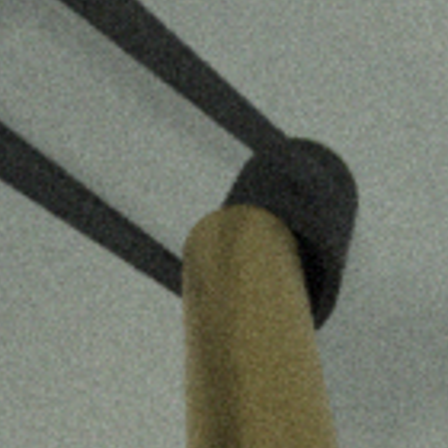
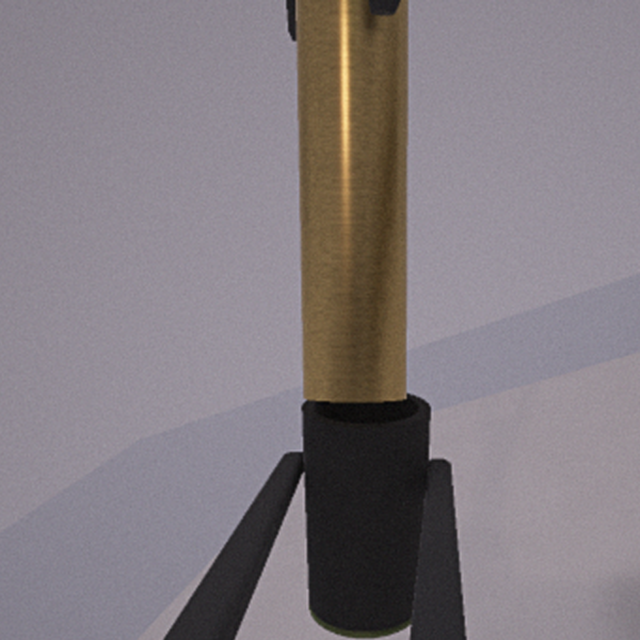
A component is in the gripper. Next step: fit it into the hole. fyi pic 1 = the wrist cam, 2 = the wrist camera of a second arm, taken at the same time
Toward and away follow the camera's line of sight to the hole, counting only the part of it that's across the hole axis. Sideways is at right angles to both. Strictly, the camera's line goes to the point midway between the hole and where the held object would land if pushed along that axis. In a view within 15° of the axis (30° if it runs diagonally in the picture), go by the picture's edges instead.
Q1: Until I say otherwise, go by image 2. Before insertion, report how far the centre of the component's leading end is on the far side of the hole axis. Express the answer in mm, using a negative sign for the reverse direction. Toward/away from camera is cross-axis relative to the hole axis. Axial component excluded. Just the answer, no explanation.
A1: -5.3
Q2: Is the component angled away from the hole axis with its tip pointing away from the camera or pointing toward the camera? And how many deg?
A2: 13° toward
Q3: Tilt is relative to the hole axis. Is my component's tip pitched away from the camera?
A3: No.
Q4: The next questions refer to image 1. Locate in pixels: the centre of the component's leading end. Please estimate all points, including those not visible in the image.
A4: (240, 260)
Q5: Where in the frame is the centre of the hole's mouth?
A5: (266, 278)
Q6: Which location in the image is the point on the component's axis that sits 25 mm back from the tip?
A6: (248, 332)
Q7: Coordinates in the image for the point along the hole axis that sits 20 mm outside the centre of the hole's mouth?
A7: (248, 323)
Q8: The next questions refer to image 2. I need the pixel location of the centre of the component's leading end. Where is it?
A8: (355, 397)
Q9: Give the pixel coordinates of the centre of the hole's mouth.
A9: (366, 406)
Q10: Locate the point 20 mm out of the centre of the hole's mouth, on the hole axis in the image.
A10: (366, 305)
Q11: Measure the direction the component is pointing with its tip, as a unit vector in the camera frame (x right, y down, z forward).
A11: [-0.01, 0.99, 0.16]
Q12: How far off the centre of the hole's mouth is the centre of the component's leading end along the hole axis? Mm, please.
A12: 3.5 mm
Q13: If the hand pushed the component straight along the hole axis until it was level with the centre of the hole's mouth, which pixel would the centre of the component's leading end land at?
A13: (355, 415)
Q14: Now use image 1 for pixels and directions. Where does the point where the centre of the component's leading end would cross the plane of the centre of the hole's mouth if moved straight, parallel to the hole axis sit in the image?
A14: (243, 253)
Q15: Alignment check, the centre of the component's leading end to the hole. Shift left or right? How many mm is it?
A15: 5.2 mm right
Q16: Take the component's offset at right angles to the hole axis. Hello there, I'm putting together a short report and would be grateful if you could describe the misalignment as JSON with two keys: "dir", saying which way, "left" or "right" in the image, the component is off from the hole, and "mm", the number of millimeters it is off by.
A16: {"dir": "left", "mm": 5.2}
